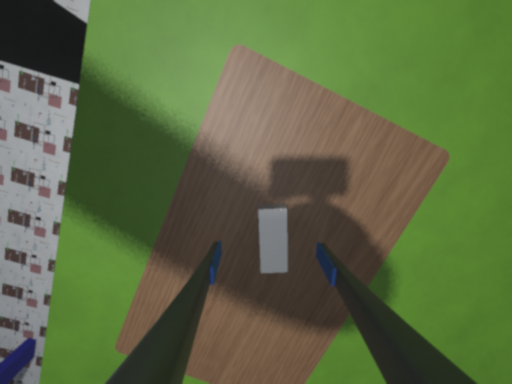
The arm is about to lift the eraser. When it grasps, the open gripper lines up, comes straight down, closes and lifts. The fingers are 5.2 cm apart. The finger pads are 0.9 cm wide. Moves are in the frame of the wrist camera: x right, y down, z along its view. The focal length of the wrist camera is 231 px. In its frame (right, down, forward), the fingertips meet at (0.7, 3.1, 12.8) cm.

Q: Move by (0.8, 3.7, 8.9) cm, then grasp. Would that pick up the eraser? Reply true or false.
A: true
